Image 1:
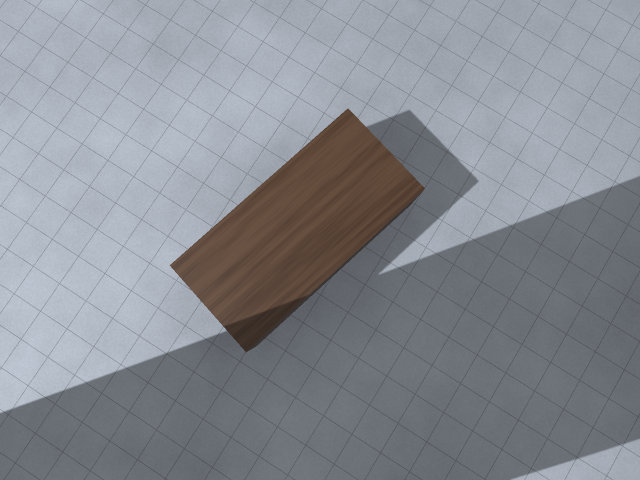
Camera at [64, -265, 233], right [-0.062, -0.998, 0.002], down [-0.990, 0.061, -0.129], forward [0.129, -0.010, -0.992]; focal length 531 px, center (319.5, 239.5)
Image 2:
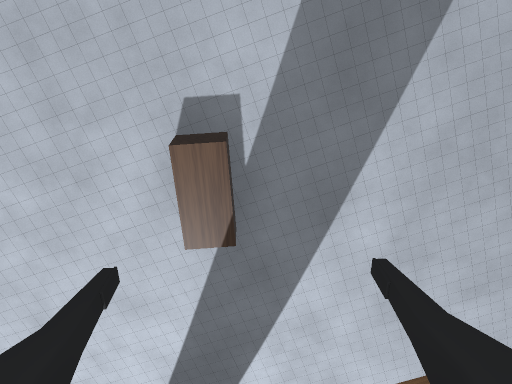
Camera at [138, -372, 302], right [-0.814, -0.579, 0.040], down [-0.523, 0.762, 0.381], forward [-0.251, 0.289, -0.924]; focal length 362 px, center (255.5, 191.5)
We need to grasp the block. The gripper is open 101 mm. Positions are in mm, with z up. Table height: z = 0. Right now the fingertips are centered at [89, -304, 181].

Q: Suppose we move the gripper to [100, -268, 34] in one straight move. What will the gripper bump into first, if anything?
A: Nothing

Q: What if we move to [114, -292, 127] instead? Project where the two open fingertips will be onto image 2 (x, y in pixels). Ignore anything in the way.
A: [94, 207] and [286, 201]

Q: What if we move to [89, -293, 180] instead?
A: [106, 291] and [352, 283]

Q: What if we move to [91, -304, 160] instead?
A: [129, 244] and [352, 237]
